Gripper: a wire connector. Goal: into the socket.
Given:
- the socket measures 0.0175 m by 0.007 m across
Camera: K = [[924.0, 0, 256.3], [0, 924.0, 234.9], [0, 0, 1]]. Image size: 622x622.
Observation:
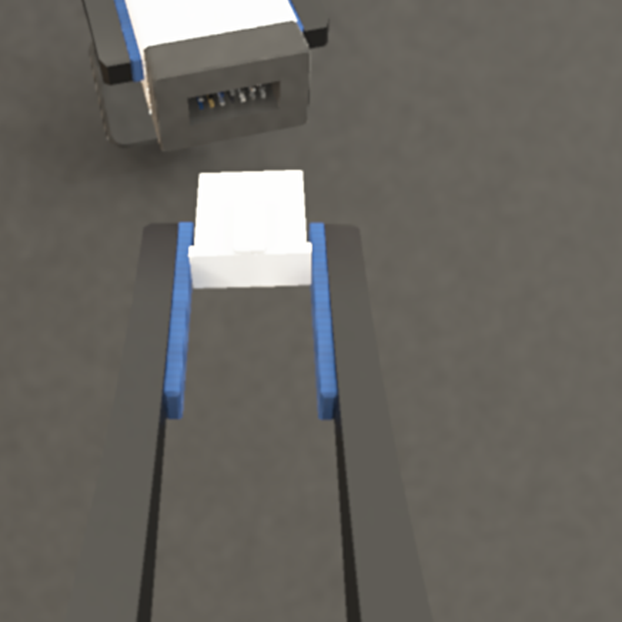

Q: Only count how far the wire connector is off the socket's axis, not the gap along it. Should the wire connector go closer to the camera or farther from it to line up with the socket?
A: Farther

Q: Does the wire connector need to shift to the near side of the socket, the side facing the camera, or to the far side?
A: far

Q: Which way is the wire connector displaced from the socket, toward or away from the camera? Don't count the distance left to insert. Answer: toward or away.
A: toward

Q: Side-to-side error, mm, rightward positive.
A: -2 mm

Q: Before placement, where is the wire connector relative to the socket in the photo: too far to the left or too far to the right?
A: It's too far to the left.

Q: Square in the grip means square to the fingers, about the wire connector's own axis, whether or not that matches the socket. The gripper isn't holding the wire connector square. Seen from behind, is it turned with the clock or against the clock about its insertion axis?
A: It's turned against the clock.

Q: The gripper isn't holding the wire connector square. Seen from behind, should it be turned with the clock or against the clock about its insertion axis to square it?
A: It should be turned with the clock.

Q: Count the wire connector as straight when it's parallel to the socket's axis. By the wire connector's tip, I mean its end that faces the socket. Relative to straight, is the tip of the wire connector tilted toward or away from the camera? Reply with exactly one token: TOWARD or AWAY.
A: AWAY

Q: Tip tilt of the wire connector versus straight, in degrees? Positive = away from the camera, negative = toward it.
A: +12°

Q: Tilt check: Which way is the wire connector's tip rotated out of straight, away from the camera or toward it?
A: The tip is rotated 12° away from the camera.

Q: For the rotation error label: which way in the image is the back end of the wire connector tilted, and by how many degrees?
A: Left, 12°

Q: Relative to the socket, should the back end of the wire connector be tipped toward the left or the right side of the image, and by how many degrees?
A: Toward the right side, 12 degrees
